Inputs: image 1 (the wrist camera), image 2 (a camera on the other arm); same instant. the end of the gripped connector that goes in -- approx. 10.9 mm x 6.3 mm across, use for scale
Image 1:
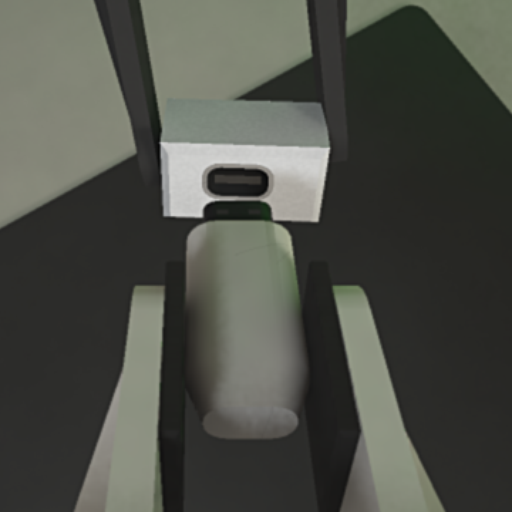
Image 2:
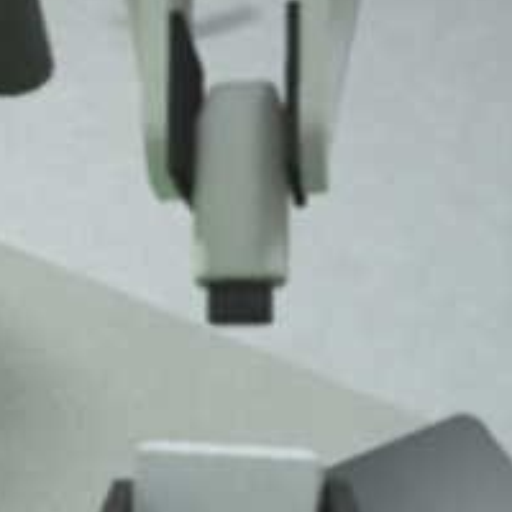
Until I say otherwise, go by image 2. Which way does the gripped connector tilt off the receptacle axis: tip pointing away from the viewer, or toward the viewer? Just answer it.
Away
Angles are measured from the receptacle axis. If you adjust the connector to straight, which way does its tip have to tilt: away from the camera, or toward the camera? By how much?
Toward the camera, 2 degrees
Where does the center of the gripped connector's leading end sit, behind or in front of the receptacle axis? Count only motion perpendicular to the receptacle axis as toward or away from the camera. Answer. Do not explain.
In front
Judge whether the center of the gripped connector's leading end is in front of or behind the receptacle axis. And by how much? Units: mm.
10.0 mm in front
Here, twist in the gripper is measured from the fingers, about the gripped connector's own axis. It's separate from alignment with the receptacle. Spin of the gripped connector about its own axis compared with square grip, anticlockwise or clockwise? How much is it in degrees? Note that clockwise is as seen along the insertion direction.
0 degrees
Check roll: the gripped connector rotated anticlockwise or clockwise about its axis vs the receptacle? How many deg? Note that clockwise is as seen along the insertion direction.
0 degrees
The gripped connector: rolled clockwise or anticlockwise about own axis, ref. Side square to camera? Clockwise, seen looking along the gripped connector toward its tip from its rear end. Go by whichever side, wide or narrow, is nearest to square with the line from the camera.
Clockwise
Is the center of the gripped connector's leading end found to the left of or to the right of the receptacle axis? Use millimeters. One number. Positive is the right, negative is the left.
-1.4
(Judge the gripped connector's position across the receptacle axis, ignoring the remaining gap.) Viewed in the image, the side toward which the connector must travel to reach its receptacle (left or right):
Right
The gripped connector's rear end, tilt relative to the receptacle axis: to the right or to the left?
Left
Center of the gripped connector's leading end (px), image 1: (236, 214)
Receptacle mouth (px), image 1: (237, 182)
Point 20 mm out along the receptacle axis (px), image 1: (235, 259)
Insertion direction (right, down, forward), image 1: [0.06, -0.68, 0.73]
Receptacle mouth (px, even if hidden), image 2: (239, 450)
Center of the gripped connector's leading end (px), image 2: (240, 322)
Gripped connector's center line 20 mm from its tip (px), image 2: (241, 200)
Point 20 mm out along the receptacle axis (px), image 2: (247, 337)
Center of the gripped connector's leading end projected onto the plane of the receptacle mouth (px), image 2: (231, 443)
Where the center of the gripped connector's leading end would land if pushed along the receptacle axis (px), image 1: (238, 139)
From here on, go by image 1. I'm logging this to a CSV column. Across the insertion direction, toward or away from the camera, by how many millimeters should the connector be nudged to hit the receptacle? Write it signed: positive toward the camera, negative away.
-10.1
